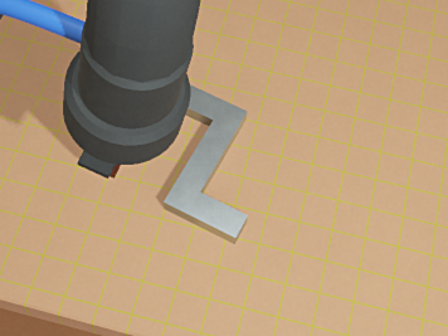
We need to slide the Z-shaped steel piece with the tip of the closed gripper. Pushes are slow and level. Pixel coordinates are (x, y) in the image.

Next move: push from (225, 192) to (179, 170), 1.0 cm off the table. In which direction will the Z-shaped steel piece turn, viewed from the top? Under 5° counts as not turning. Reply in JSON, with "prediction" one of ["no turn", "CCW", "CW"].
{"prediction": "CW"}
